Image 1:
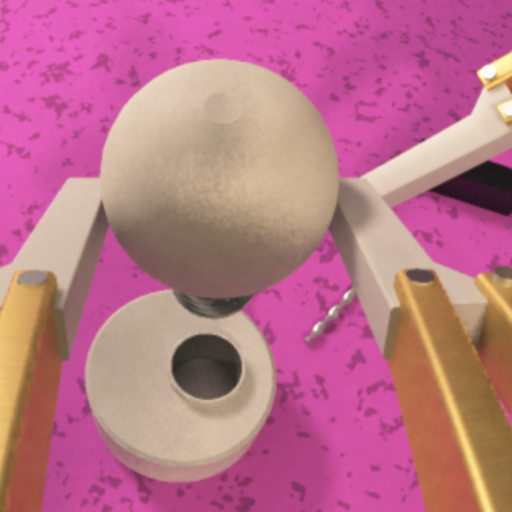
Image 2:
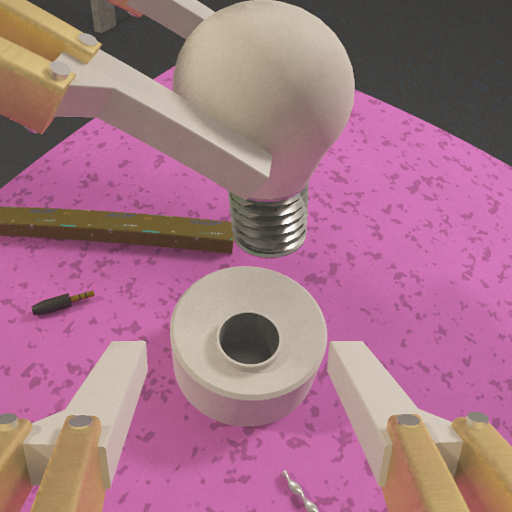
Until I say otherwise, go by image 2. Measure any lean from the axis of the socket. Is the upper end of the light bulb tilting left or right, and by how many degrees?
Left, 8 degrees
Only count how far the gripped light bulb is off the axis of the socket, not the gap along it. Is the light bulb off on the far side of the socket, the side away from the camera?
Yes
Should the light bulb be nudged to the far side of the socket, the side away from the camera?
No
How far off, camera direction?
3.2 mm too far from the camera.
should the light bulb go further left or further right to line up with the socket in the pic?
further left
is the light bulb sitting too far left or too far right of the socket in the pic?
too far right
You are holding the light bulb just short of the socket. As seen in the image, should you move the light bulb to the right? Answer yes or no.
No
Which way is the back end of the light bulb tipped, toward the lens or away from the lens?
Away from the lens
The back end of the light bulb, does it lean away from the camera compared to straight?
Yes
